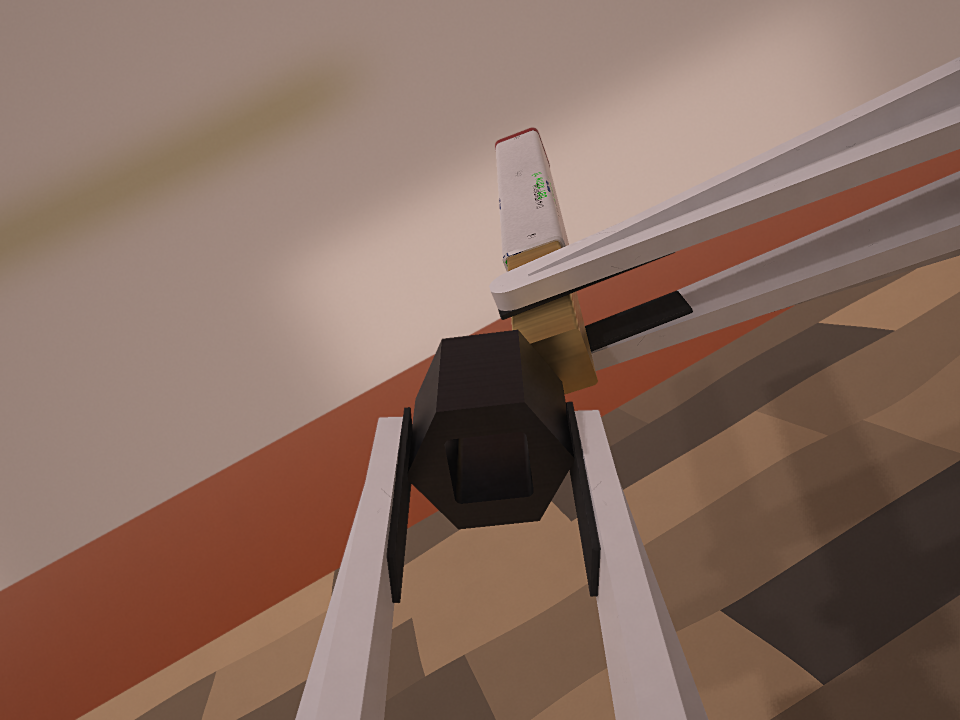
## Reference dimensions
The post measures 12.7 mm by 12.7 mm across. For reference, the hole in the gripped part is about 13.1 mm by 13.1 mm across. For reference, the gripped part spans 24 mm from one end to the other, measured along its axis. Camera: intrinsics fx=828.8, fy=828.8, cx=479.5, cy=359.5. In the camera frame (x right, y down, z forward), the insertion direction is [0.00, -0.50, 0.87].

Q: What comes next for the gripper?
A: Roll the gripped part 13.2° anticlockwise, as seen from its tail end. Move the gripped part 12.9 mm to the right and 3.2 mm nearer to the camera. Then push it straight on.
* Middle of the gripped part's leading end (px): (488, 389)
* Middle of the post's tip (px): (556, 366)
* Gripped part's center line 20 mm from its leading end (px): (489, 452)
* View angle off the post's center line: 30.7°
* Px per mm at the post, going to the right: 5.4
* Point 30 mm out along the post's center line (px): (572, 465)
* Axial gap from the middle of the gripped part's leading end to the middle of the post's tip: 0.7 mm
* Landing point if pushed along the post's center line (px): (488, 387)
